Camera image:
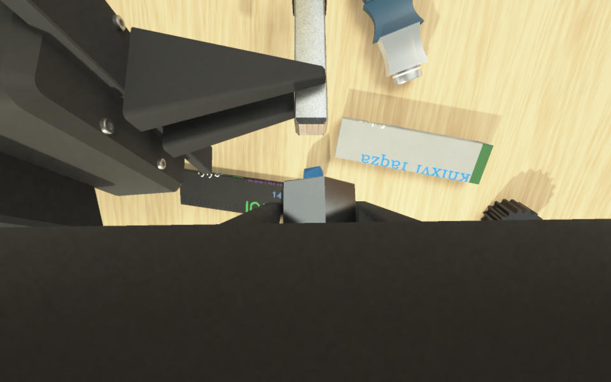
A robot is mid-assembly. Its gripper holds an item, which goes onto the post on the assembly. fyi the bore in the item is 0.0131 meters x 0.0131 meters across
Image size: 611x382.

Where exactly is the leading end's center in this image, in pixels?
(316,187)
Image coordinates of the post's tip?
(311,129)
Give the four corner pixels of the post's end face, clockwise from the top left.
(296,123), (325,123), (324,135), (298,136)
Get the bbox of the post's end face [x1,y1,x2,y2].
[296, 123, 325, 136]
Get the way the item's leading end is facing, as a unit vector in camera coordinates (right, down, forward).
[-0.02, -0.97, 0.25]
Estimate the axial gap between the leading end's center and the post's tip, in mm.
24.0
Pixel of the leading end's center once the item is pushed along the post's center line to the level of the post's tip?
(315,126)
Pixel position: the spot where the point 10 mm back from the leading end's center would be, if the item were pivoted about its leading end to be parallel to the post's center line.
(316,215)
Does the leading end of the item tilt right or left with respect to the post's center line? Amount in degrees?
0°
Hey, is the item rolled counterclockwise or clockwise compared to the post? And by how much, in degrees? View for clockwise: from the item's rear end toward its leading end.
10° clockwise
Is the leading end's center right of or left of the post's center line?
Right
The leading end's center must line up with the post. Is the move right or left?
Left
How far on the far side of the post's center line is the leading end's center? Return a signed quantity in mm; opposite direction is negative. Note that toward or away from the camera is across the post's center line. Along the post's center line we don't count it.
-2.7
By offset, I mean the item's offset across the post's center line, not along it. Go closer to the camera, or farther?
Farther.
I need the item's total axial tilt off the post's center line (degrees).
0
